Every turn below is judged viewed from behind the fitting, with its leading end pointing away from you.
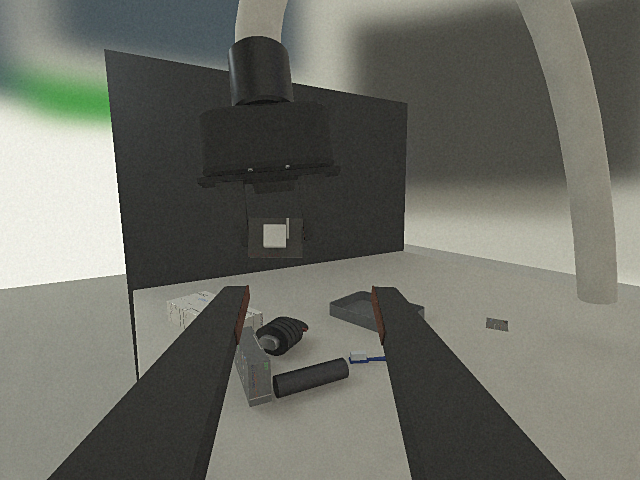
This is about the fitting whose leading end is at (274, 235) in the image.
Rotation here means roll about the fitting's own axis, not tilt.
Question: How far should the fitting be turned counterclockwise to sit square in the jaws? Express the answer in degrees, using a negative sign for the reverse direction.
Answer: -7
